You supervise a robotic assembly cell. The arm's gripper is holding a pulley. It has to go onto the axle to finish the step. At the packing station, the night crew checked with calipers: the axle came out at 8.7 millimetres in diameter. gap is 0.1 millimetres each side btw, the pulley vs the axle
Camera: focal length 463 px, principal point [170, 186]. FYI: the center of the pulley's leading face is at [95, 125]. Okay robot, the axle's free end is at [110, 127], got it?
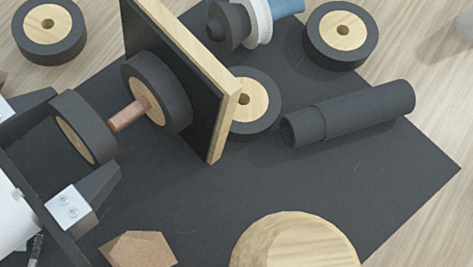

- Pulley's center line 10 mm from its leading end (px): [81, 136]
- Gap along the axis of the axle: 0.006 m
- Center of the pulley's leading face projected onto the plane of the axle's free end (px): [103, 119]
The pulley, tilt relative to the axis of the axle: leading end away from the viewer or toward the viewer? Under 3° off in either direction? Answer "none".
none
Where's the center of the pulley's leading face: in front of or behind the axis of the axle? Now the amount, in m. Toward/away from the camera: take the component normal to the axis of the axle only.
Can't tell exactly from this view: probably between 0.003 m in front and 0.010 m behind. A closer look or another angle would help.
